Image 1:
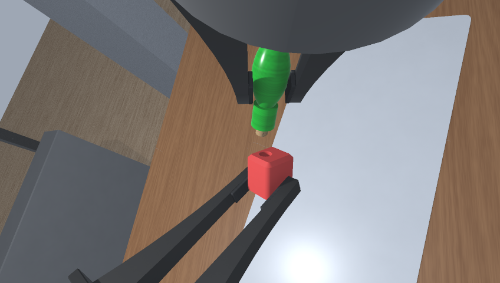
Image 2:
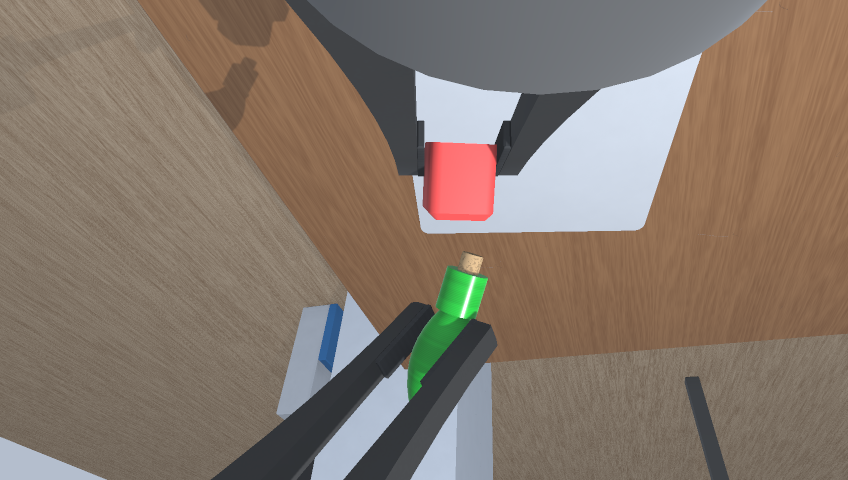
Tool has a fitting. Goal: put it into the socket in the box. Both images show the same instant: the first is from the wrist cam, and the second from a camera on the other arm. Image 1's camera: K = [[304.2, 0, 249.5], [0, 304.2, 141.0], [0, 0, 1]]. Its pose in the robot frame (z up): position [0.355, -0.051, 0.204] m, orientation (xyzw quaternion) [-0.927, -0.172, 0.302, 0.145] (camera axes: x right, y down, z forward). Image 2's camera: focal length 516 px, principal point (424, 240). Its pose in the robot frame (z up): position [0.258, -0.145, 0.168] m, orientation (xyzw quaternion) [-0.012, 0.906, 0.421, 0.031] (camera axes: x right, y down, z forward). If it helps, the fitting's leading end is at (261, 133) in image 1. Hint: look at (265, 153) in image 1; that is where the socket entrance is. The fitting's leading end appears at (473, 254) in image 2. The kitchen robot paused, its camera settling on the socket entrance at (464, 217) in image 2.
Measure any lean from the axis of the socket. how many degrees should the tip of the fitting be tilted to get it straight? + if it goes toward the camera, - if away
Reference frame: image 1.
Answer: +13°
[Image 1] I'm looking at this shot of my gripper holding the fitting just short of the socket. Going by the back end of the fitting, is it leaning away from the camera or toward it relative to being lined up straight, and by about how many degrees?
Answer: Toward the camera, 13°
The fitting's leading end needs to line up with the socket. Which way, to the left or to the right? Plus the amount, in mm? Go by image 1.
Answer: 2 mm right
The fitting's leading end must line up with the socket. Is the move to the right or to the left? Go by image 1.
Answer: right
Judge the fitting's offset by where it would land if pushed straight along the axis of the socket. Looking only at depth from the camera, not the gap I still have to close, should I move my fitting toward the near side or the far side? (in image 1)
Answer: Toward the near side.
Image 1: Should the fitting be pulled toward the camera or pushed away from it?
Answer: pulled
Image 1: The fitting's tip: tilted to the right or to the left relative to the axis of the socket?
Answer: left
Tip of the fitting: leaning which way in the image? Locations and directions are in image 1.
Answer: Left
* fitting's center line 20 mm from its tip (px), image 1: (266, 103)
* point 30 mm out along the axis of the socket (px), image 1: (265, 105)
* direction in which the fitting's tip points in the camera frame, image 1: [-0.10, 0.81, 0.58]
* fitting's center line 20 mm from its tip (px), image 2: (455, 312)
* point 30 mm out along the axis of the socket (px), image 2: (459, 307)
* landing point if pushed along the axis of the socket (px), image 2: (475, 217)
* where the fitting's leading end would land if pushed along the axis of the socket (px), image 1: (261, 151)
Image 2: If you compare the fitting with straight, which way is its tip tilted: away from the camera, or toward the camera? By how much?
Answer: Away from the camera, 7 degrees
